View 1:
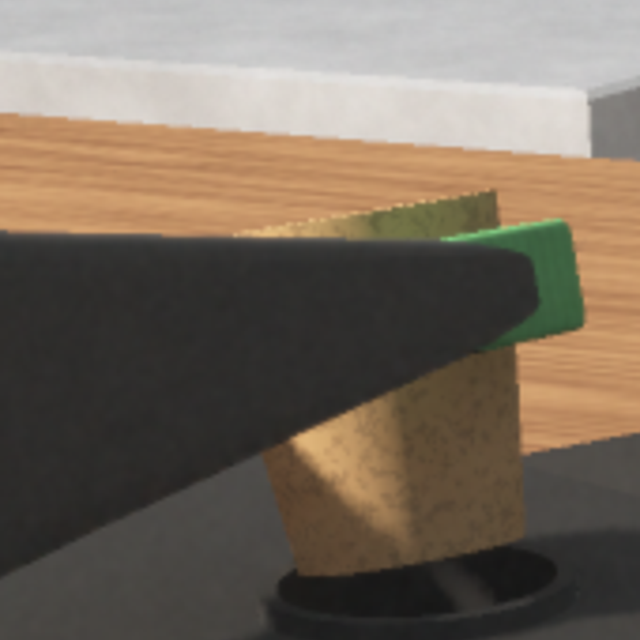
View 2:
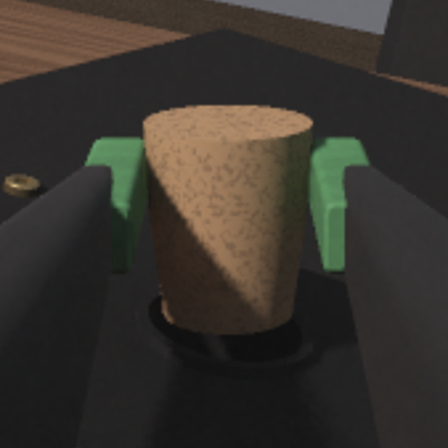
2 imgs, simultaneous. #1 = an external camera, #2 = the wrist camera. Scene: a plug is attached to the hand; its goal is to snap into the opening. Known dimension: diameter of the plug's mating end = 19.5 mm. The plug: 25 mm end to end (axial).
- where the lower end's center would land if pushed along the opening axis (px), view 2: [225, 323]
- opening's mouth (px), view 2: [225, 323]
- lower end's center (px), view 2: [227, 310]

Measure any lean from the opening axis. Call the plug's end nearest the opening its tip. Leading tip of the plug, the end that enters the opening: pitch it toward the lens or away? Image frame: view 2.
Away

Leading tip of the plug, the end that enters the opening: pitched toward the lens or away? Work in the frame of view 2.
Toward the lens
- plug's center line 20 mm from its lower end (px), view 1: [364, 279]
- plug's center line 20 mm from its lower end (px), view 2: [227, 159]

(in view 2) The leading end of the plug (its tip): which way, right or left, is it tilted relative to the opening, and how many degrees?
Right, 11°

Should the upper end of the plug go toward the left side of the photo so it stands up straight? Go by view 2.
No
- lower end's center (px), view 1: [412, 554]
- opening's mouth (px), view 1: [417, 578]
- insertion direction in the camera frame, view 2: [-0.19, 0.93, 0.31]
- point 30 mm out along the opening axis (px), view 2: [273, 103]
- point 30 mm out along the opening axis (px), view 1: [391, 167]
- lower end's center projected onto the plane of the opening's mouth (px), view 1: [414, 579]
